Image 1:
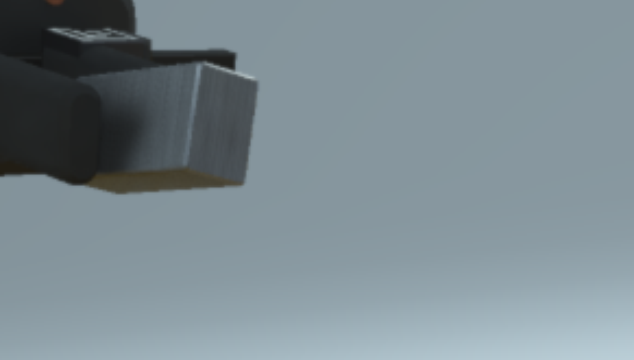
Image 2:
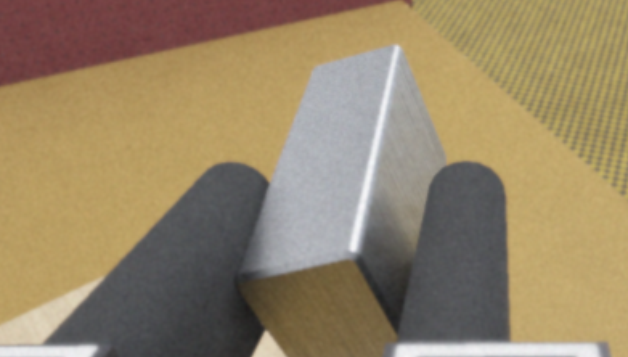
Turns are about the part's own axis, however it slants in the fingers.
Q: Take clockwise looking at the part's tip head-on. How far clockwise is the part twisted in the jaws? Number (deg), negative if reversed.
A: +16

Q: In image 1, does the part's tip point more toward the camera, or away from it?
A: toward

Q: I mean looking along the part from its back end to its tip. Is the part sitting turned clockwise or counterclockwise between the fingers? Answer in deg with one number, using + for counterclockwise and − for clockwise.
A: +16

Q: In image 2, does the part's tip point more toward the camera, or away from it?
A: away
